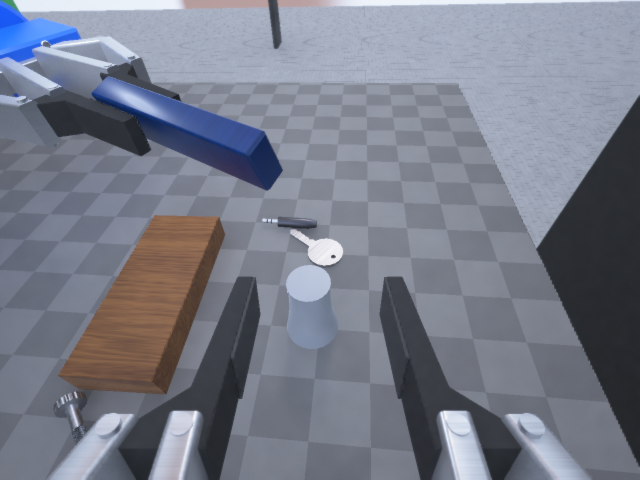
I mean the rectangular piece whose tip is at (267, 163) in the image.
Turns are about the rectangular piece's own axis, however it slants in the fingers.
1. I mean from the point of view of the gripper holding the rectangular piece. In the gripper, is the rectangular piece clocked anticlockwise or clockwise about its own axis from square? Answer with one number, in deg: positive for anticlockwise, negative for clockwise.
-19.5
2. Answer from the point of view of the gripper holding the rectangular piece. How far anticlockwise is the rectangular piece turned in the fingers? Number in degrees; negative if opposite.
-19.5
